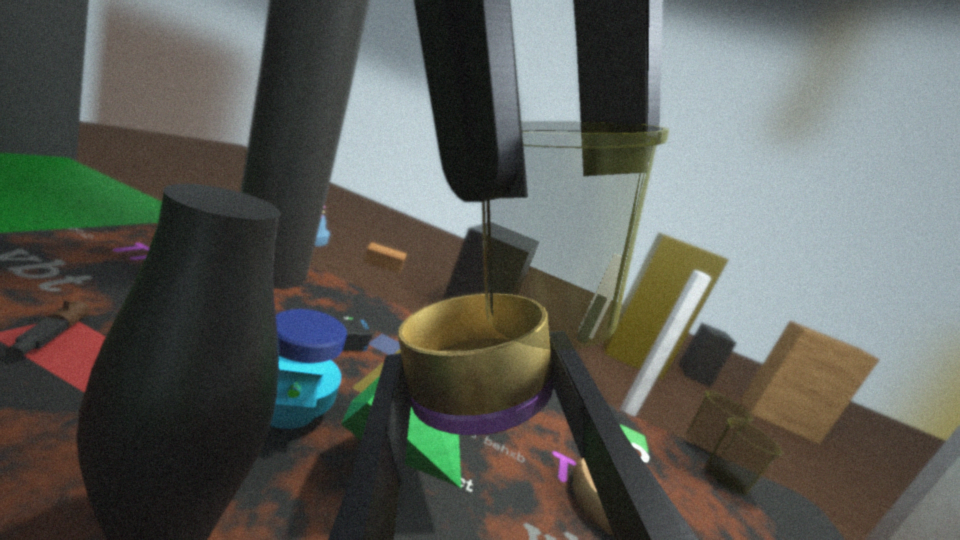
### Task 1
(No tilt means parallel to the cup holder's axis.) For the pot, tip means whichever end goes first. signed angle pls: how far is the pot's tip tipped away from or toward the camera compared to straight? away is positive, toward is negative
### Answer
+8°
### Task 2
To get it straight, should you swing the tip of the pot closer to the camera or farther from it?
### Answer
closer
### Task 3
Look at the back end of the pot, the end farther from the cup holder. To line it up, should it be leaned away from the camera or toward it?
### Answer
Away
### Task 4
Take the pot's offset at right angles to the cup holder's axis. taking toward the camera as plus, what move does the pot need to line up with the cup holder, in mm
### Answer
-22 mm
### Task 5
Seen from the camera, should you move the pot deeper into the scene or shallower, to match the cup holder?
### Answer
Deeper
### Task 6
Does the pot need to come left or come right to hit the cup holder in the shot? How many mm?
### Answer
Left, 20 mm
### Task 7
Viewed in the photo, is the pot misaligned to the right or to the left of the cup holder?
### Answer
Right
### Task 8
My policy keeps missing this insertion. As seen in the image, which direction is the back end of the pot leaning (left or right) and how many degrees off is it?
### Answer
Right, 7 degrees
